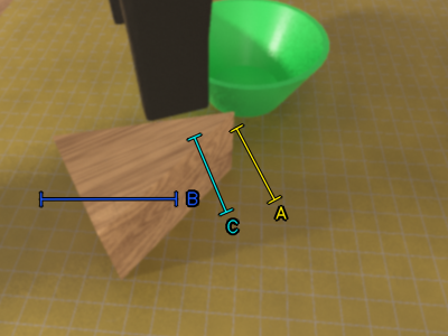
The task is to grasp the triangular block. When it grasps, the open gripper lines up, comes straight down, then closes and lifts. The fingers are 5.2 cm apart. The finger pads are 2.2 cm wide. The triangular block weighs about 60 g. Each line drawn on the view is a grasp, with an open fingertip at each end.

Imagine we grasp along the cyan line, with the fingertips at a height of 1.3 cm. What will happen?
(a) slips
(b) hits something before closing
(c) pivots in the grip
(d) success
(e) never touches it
d
